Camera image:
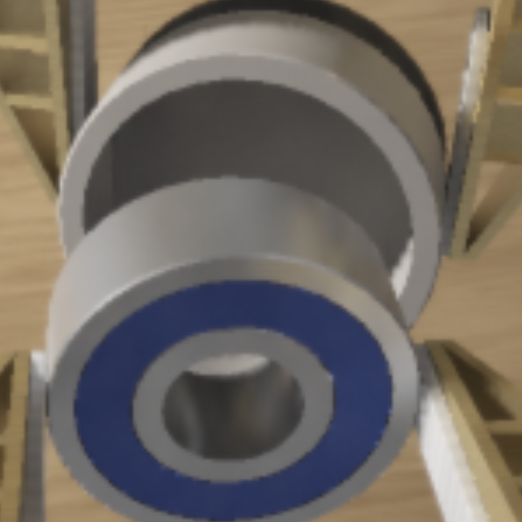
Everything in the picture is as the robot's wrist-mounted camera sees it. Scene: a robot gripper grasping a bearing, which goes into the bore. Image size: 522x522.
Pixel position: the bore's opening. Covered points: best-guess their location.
(242, 236)
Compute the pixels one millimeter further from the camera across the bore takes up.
7.5
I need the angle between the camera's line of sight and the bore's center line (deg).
28.4
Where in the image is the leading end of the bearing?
(219, 325)
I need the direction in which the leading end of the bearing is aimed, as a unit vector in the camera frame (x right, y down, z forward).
[0.00, -0.56, 0.83]
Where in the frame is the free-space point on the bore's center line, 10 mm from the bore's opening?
(227, 277)
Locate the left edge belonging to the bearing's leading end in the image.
(51, 296)
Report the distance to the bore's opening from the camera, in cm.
14.8 cm
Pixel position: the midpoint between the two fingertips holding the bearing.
(226, 370)
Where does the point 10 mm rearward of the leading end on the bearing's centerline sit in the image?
(228, 383)
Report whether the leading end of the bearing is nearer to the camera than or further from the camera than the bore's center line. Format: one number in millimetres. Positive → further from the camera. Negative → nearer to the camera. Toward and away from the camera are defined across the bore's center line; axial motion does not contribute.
5.0
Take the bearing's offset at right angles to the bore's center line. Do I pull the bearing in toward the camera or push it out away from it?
Pull it in toward the camera, 5.0 mm.
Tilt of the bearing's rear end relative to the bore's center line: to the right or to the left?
Right
